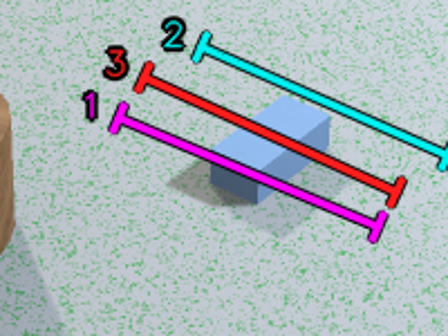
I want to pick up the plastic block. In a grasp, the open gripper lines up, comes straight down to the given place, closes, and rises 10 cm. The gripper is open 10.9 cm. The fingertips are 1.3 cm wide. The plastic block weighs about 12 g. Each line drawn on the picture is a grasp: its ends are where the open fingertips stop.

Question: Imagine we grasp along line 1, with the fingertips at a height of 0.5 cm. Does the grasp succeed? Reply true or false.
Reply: true
